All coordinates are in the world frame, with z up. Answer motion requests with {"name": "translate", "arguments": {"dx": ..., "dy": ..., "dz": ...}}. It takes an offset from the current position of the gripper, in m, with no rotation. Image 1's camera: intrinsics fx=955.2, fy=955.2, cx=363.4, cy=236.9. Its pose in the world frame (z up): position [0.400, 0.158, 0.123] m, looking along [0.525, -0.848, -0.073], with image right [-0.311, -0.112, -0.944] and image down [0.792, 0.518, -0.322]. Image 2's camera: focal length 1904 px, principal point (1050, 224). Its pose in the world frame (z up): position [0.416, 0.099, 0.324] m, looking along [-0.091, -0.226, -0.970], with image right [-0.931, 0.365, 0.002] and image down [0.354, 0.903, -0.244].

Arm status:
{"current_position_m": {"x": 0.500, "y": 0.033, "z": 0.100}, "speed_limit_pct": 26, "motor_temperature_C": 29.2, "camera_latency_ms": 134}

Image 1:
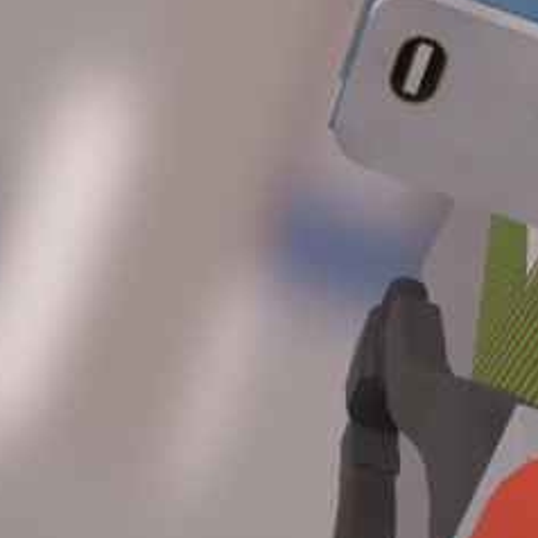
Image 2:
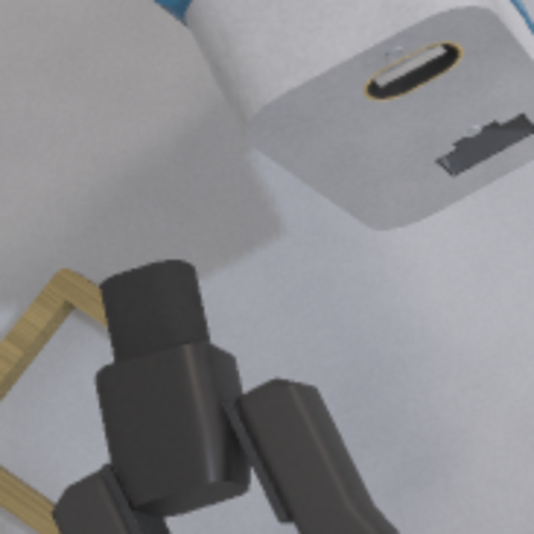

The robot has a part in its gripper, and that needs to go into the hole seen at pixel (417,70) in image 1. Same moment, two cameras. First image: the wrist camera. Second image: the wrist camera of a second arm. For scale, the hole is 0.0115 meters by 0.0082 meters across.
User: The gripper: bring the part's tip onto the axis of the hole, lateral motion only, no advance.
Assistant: {"name": "translate", "arguments": {"dx": -0.040, "dy": -0.007, "dz": 0.012}}
